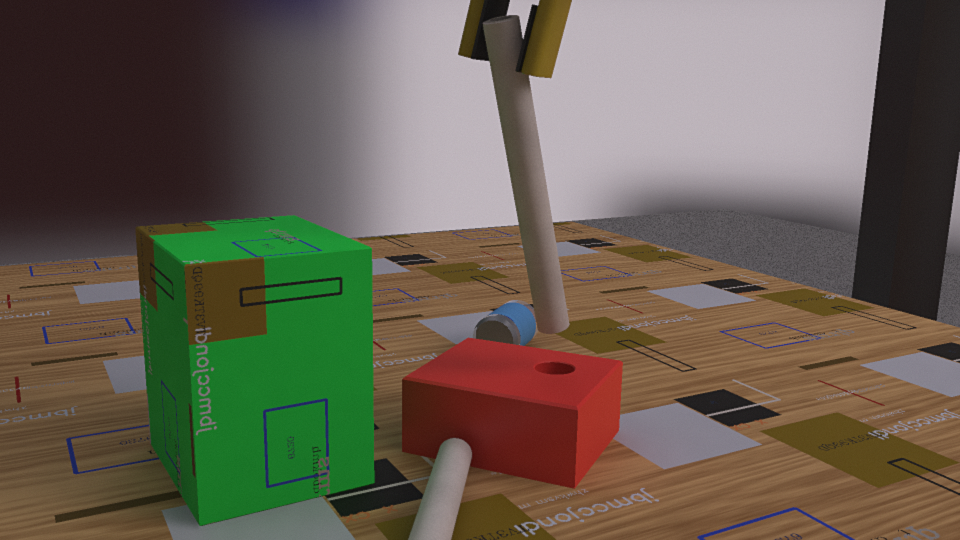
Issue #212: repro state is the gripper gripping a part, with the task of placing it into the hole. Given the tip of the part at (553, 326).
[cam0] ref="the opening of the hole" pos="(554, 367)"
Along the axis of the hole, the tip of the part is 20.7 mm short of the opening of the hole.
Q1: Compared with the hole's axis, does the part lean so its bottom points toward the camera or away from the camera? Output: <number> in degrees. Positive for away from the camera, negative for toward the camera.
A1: 11.6
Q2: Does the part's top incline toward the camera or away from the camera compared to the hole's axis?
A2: toward
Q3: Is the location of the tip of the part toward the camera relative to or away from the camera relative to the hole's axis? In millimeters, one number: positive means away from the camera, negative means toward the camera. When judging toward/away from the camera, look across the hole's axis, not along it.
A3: -6.1
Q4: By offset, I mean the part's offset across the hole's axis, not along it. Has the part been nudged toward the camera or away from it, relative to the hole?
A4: Toward it
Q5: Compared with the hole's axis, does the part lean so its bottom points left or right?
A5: right
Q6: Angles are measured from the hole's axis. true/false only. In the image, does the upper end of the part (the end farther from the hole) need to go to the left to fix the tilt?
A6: false
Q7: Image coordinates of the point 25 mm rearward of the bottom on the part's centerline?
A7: (544, 273)
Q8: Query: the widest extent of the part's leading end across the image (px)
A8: 32
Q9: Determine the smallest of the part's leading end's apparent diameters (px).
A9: 15
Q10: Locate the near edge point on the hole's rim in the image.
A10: (554, 374)
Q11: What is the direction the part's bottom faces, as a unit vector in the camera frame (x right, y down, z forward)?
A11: [0.18, 0.90, 0.39]
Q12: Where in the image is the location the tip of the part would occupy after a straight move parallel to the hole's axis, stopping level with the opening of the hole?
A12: (551, 371)
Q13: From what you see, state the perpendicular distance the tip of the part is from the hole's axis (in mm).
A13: 6.2
